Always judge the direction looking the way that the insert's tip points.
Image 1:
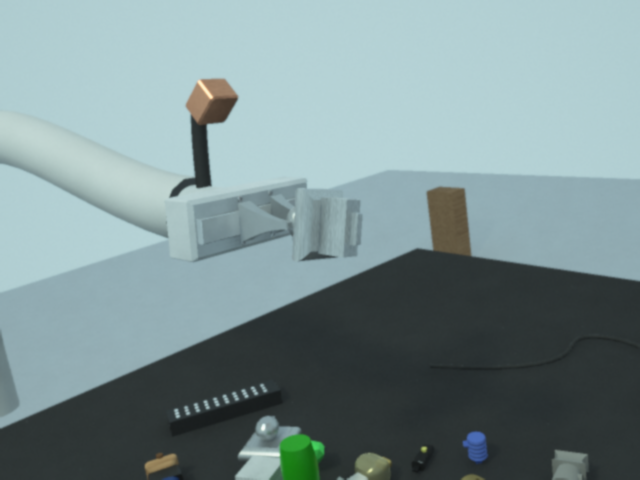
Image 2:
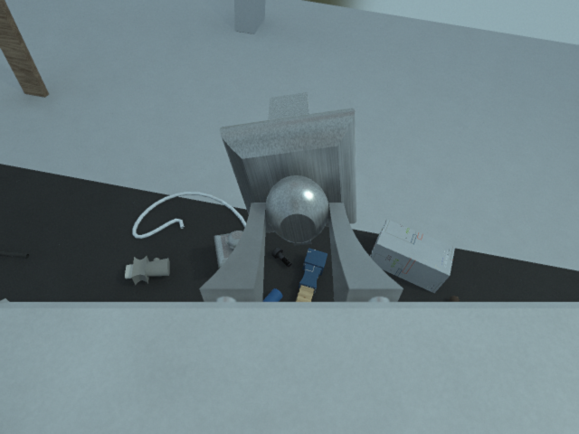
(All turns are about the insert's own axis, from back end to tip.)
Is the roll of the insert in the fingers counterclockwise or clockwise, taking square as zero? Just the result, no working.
counterclockwise
